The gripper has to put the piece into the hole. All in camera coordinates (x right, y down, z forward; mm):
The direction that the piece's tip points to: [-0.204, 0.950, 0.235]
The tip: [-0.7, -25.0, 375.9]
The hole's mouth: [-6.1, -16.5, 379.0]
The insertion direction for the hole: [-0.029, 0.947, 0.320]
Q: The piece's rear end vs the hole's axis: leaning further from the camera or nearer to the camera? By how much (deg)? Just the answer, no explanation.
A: 4.8° further
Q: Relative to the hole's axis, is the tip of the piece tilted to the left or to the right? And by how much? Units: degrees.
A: 10.2° left
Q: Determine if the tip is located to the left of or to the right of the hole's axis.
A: right
